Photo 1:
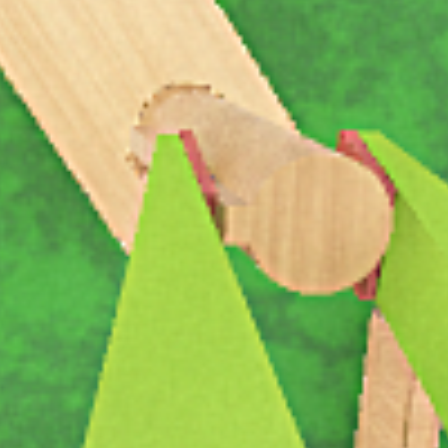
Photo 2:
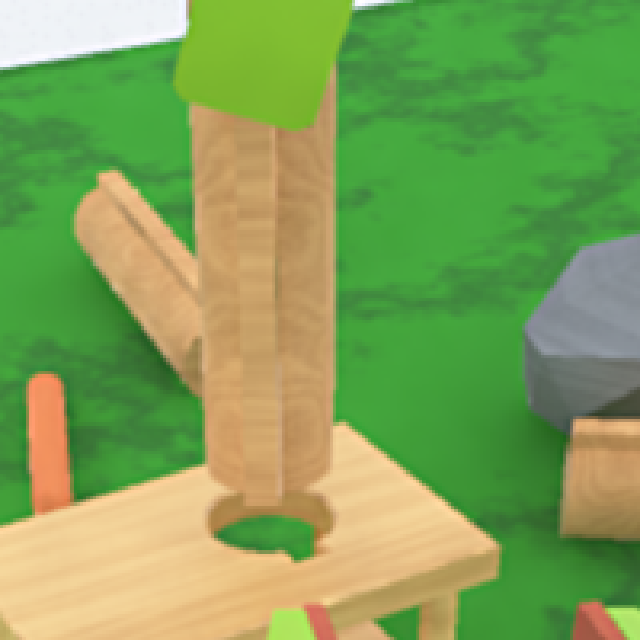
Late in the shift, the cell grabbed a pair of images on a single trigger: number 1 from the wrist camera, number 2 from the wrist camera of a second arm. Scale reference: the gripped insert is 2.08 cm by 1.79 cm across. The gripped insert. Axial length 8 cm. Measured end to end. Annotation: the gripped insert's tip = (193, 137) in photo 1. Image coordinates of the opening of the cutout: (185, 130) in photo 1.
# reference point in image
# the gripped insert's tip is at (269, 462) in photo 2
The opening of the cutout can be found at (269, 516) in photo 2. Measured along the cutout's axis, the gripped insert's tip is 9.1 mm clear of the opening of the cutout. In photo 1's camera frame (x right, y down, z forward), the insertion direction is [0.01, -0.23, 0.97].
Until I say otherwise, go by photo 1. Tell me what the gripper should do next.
Roll the gripped insert 34.4 deg anticlockwise, as seen from its tail end. Then guide it straight in.
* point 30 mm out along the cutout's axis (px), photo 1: (215, 156)
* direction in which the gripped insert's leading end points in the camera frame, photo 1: [-0.01, -0.21, 0.98]
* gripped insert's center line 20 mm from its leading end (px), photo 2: (266, 332)
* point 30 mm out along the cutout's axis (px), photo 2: (270, 327)
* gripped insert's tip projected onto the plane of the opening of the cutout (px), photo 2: (269, 516)
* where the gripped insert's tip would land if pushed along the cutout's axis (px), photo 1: (184, 130)
